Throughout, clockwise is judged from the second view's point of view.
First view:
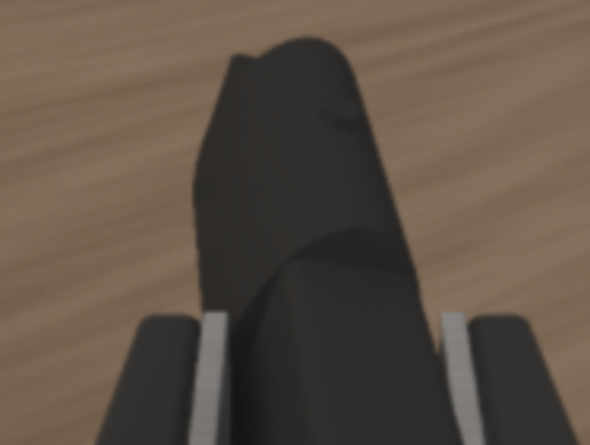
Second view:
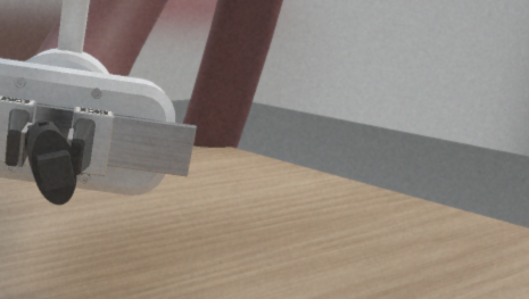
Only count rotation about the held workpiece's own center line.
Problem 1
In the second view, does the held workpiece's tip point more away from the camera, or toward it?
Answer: Toward

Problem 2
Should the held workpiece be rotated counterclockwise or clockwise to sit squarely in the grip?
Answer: Clockwise

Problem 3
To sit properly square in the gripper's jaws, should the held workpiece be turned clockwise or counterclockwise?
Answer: Clockwise

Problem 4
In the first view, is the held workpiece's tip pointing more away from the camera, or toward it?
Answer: Away
